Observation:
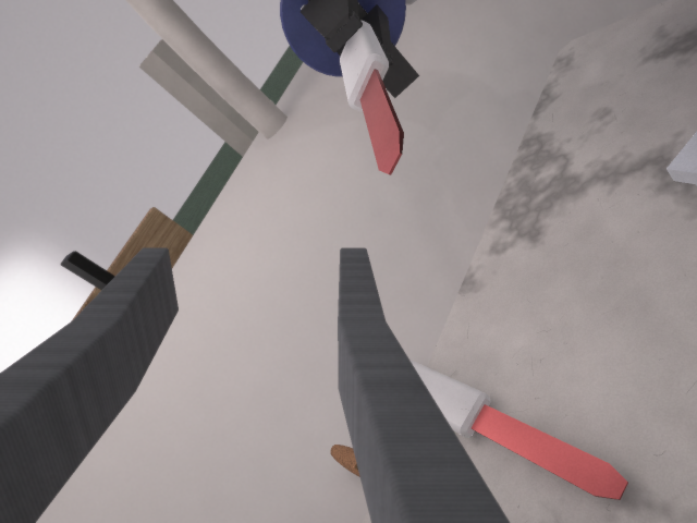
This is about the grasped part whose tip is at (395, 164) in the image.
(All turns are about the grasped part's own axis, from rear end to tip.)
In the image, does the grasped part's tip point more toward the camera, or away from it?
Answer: Toward
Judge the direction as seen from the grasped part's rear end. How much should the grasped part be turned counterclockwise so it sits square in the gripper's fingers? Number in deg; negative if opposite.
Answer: +23
